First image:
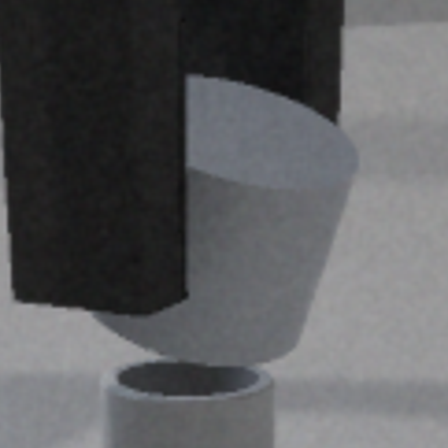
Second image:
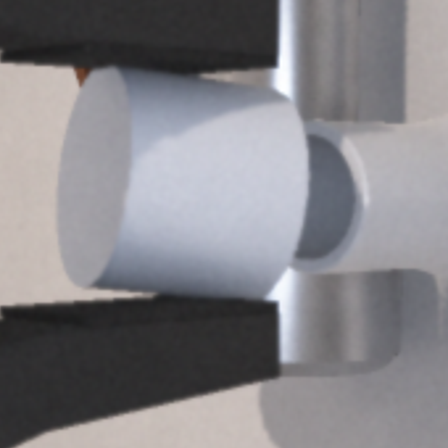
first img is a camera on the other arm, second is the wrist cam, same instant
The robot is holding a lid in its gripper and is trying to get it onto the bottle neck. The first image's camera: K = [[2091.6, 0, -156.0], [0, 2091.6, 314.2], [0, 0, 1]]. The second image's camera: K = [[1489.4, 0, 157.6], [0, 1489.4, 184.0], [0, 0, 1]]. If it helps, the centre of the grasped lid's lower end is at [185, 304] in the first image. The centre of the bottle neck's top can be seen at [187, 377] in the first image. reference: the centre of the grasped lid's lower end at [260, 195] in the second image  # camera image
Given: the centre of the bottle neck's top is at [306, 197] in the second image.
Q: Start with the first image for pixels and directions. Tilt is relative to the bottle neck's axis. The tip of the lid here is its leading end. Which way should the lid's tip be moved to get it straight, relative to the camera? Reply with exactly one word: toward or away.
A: toward
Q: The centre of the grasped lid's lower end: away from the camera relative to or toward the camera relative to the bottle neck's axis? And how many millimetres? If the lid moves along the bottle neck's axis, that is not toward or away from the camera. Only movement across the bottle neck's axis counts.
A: 0 mm
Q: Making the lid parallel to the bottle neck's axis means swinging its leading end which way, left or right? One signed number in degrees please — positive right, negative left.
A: 15
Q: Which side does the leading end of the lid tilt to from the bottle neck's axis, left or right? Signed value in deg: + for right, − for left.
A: -15
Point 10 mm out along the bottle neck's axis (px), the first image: [186, 262]
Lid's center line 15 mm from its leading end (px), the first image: [232, 147]
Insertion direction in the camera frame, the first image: [0.04, 0.97, 0.22]
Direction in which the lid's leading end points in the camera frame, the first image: [-0.18, 0.85, 0.50]
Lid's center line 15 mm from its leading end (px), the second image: [108, 177]
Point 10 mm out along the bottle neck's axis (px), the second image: [232, 197]
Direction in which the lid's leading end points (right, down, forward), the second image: [0.93, 0.11, 0.36]
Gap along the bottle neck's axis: 6 mm
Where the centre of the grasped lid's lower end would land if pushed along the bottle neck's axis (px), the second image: [307, 194]
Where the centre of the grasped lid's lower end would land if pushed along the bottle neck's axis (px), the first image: [185, 377]
